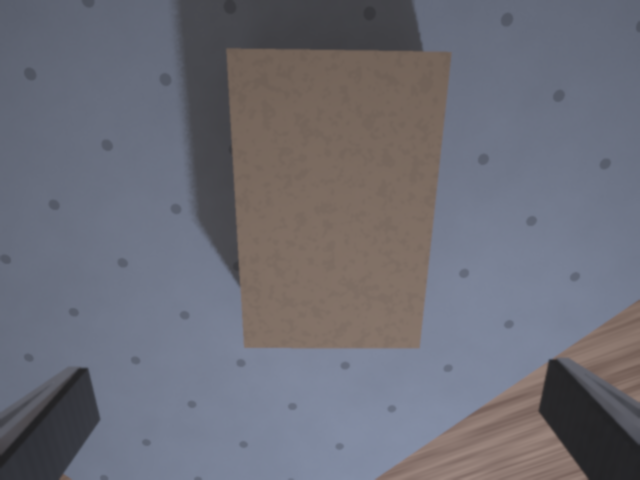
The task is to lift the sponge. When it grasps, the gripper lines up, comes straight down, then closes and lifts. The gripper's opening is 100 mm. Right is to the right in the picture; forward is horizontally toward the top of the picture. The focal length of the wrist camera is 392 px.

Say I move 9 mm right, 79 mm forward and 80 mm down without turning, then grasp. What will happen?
It's held firmly, and lifts cleanly.

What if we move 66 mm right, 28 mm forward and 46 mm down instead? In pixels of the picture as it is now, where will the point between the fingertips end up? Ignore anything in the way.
(529, 214)

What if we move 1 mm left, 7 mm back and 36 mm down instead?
(314, 330)

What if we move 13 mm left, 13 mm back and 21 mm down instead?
(272, 378)
